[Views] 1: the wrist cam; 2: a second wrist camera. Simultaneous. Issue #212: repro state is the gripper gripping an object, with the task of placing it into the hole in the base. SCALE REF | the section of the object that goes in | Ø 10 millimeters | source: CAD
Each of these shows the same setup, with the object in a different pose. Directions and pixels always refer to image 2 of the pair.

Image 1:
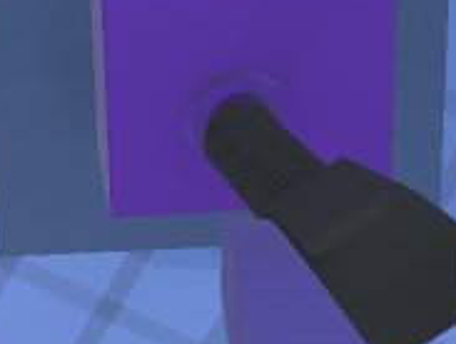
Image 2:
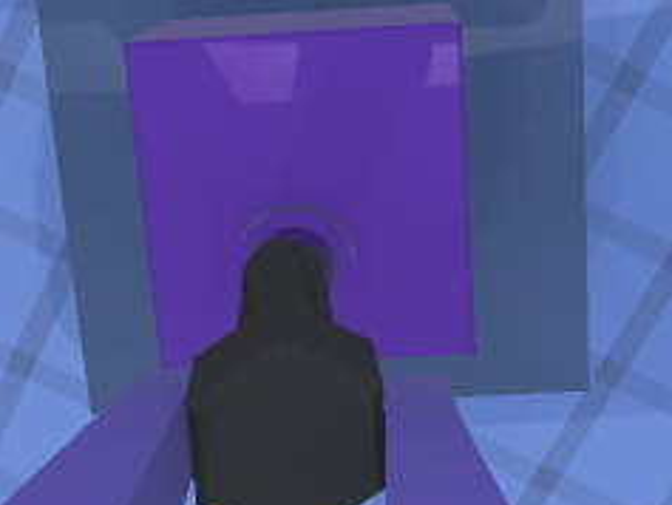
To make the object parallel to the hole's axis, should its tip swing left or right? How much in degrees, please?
6° right
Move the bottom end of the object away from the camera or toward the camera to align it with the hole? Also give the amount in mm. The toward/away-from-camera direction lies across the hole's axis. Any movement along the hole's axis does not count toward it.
1 mm toward
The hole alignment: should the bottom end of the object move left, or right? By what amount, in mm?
1 mm right

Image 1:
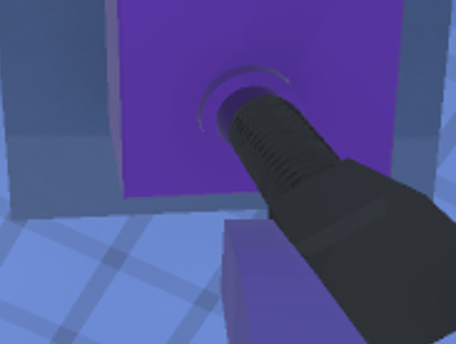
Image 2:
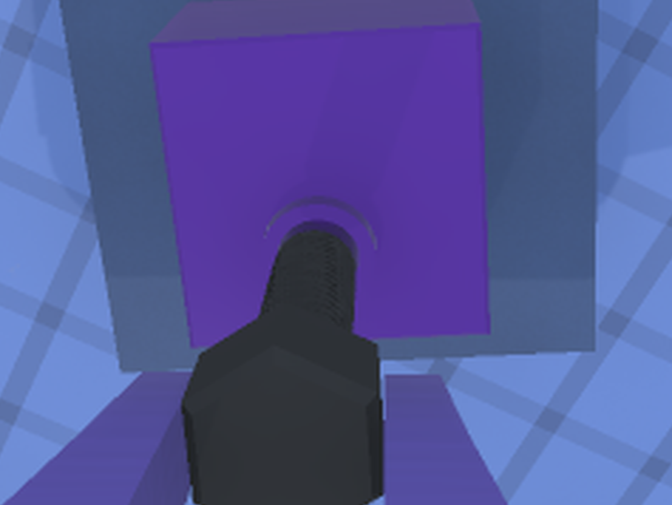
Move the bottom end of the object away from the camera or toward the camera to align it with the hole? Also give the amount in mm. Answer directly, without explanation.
2 mm away

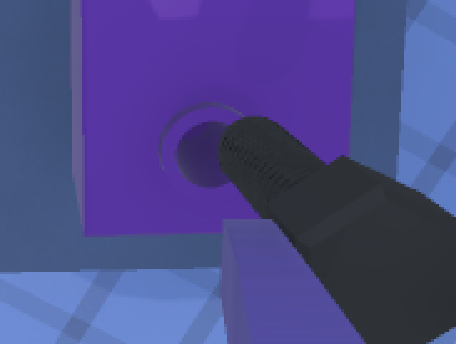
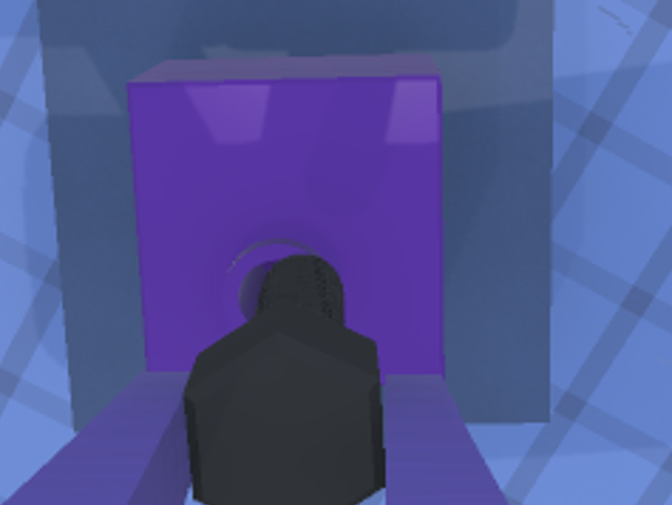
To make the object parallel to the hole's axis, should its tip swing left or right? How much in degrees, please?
1° right
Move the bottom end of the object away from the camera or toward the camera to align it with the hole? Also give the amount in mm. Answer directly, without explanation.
4 mm away
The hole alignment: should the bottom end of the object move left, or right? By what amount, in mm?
3 mm left

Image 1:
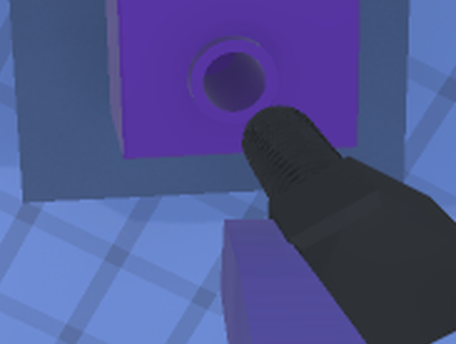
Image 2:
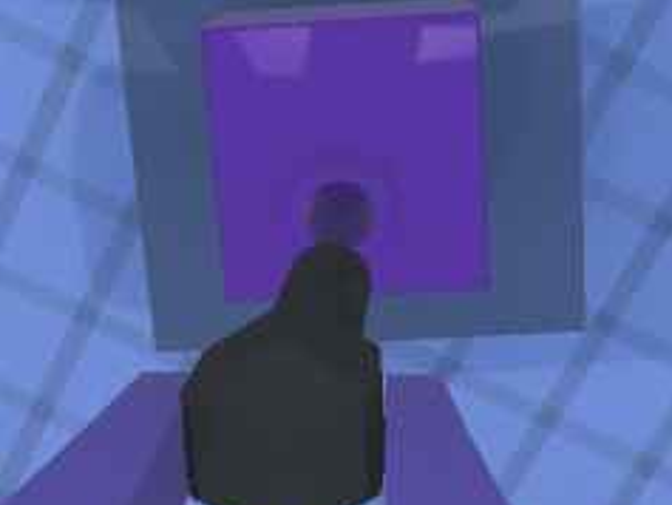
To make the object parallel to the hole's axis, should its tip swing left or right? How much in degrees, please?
3° left
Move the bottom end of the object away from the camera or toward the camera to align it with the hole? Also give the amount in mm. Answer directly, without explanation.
0 mm
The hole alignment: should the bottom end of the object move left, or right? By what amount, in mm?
0 mm
